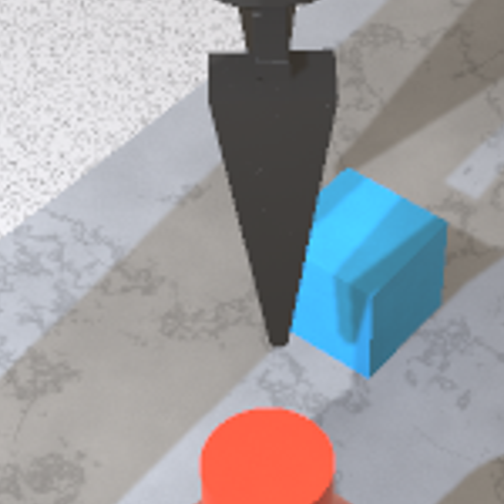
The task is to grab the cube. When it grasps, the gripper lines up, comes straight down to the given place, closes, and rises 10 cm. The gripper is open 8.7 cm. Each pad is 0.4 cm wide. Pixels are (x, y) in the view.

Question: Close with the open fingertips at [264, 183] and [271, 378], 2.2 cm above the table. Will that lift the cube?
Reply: No.
